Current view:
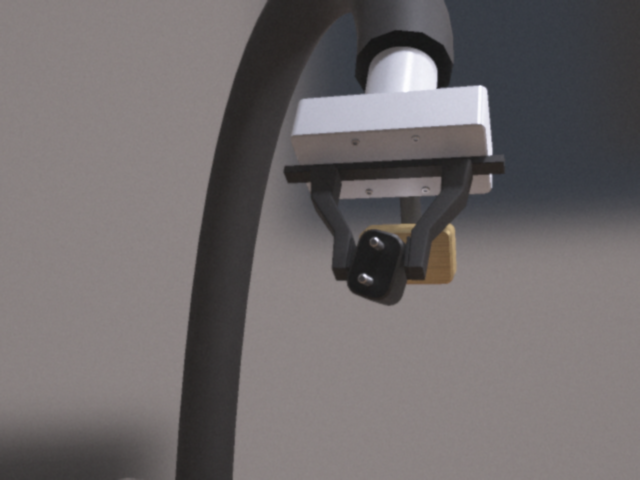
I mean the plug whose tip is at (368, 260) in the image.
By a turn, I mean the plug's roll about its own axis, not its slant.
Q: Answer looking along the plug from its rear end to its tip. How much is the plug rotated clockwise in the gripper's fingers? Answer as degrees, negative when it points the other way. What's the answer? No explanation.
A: -17

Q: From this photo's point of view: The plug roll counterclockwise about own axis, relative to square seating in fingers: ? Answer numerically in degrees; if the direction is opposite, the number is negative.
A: -17

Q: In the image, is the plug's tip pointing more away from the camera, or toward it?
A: toward
